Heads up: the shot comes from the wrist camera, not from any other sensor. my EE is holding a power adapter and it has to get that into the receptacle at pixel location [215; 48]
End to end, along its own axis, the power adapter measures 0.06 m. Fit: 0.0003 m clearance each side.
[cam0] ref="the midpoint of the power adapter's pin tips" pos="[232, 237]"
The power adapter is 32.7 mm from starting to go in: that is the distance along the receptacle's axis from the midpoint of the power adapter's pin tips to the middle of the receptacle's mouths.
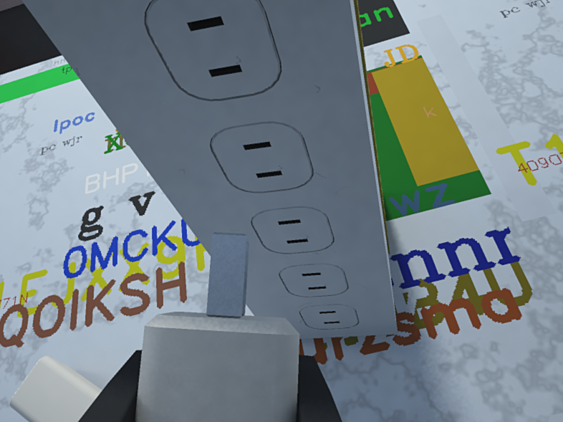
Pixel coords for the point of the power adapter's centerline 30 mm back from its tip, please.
[221, 400]

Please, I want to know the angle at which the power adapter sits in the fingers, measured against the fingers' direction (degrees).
66°

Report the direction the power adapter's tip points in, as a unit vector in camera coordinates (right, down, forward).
[0.06, -0.97, 0.23]

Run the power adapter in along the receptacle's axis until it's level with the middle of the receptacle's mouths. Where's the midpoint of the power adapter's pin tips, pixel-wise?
[240, 112]

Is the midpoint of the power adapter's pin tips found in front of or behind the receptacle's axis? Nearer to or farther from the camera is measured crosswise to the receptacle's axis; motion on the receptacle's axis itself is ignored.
behind

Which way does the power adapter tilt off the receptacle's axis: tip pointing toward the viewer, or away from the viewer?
toward

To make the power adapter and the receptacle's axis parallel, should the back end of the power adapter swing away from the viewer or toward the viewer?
toward

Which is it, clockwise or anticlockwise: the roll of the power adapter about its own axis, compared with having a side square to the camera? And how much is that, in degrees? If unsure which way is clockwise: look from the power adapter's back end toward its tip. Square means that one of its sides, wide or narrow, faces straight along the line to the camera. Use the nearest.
anticlockwise, 4°

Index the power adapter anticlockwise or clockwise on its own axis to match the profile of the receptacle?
anticlockwise
